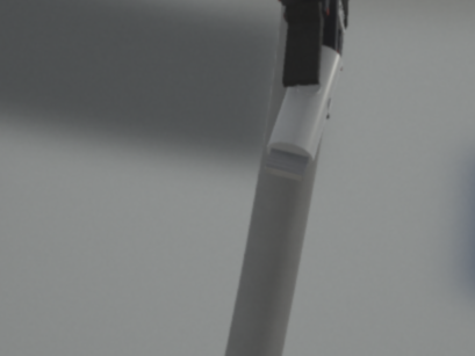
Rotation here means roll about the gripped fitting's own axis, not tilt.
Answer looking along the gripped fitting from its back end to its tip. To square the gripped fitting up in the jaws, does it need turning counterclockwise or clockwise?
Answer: Clockwise
